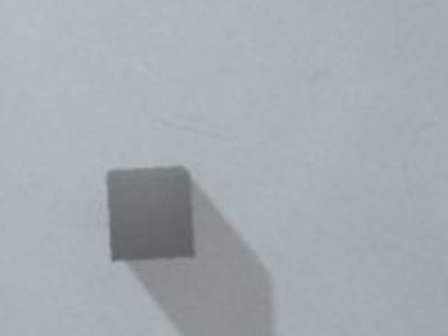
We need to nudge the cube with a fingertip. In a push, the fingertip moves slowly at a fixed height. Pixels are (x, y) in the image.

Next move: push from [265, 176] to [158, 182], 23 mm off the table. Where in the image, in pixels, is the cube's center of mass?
[148, 211]

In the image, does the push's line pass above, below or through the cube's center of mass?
Above it

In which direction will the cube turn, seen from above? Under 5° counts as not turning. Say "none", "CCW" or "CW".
CCW
